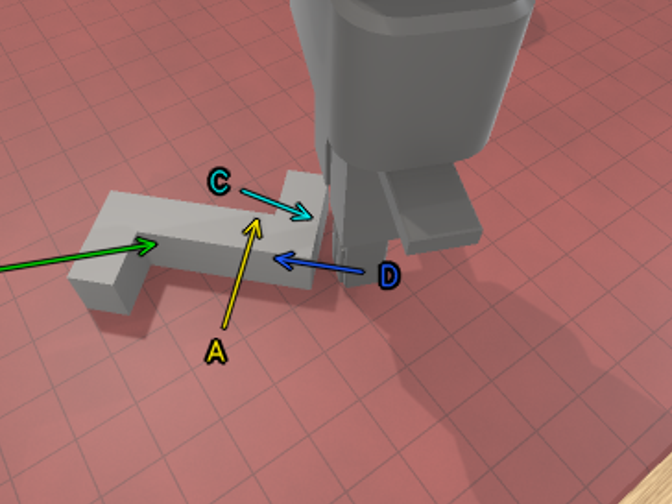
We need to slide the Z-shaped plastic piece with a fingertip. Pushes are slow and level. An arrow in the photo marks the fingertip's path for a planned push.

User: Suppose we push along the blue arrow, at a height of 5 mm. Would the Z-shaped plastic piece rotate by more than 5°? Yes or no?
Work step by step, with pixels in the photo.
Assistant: The push goes from [362, 272] to [276, 258].
In the photo, it goes mostly left.
The center of mass is at [211, 240]. Projected to the push's height, it's at [213, 249].
The push's line passes through the center of mass.
Pushing left, through the center of mass, slides it with almost no turn.
Answer: No
